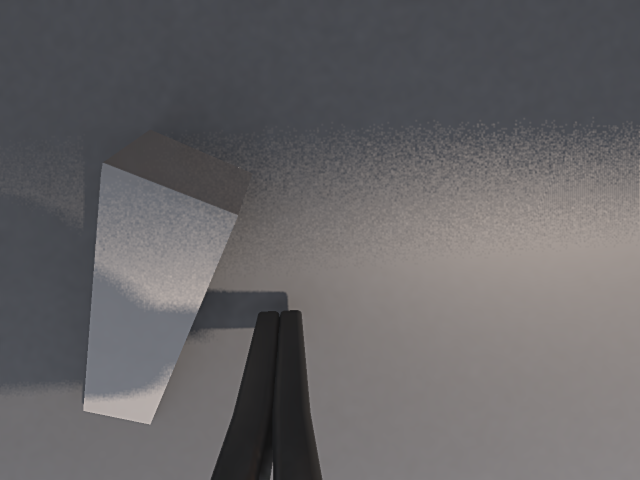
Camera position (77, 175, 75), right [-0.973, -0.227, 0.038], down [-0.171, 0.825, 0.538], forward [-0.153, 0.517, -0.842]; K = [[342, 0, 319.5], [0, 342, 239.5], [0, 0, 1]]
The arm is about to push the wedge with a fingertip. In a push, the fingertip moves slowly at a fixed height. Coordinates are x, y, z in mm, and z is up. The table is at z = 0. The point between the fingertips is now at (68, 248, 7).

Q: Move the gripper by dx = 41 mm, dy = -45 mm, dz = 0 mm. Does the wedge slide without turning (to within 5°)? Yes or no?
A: No
